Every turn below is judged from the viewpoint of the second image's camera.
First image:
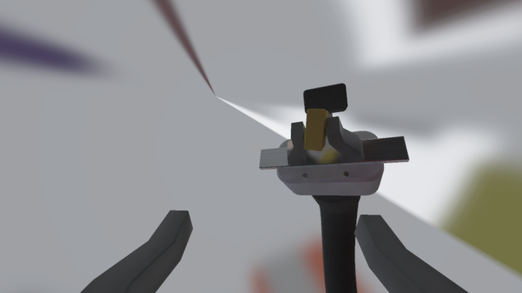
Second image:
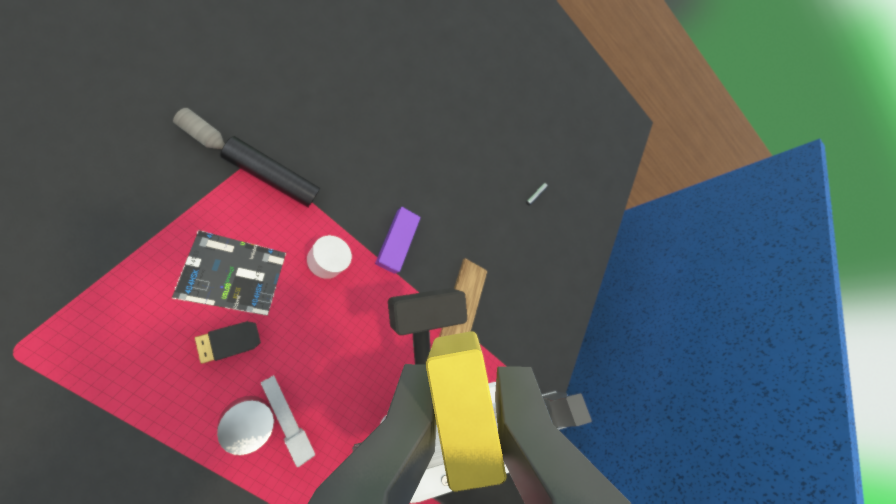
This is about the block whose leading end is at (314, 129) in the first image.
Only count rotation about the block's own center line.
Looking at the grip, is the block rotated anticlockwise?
Yes
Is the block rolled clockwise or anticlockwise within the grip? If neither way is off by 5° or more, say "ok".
Anticlockwise
